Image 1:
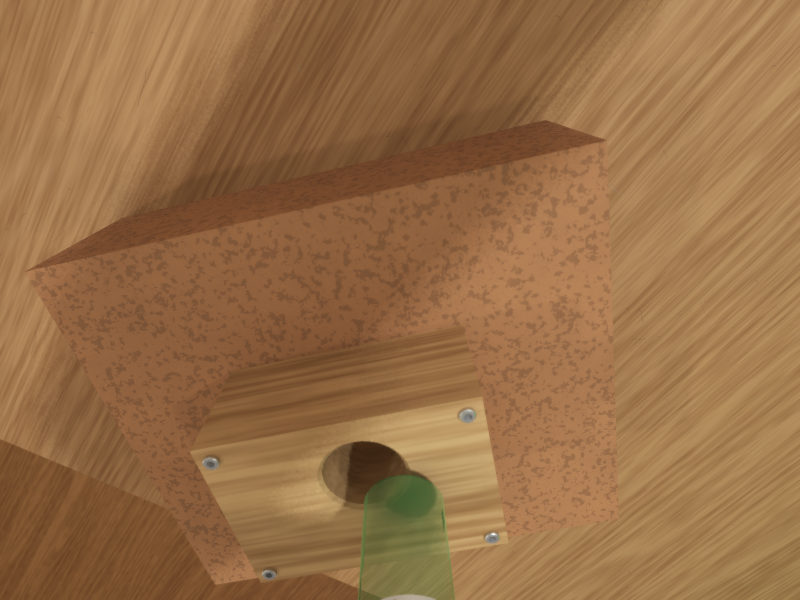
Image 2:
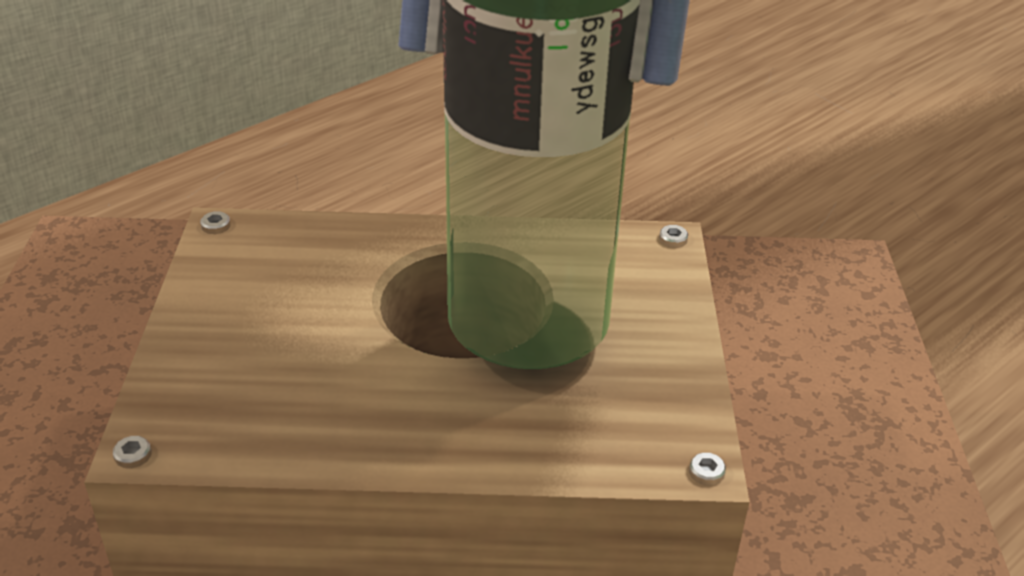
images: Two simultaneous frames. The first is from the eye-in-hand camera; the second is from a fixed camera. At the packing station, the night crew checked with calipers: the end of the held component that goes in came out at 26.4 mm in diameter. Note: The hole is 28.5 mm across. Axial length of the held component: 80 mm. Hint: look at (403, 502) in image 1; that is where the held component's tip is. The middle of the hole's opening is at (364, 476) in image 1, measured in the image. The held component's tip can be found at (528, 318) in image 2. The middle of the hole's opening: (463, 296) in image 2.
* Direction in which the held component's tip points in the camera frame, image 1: [-0.02, -0.43, 0.90]
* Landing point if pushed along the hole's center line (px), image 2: (528, 337)
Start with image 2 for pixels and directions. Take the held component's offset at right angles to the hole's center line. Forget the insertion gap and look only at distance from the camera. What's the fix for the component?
Move it away from the camera.
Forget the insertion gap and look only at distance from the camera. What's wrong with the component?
Too close to the camera.
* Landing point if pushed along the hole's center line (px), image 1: (403, 492)
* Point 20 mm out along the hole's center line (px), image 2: (462, 201)
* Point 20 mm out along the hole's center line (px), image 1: (360, 528)
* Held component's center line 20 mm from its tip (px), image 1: (405, 557)
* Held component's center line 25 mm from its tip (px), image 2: (534, 191)
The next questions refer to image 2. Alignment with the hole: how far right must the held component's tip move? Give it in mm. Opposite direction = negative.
-11.1
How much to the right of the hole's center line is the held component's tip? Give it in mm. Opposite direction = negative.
+11.1
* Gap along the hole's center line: 4.2 mm
